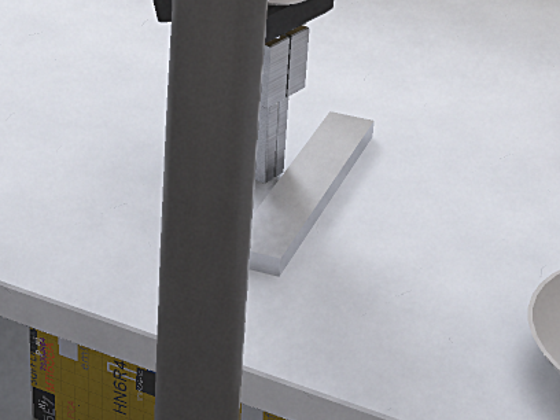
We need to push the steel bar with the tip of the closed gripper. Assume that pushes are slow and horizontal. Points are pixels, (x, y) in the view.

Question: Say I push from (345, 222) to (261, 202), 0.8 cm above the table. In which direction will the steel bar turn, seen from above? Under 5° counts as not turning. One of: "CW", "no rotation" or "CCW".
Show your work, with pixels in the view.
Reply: In the view, it goes mostly left.
The center of mass is at (306, 187).
The push's line passes below the center of mass.
Pushing left, below the center of mass, turns it clockwise.
Answer: CW
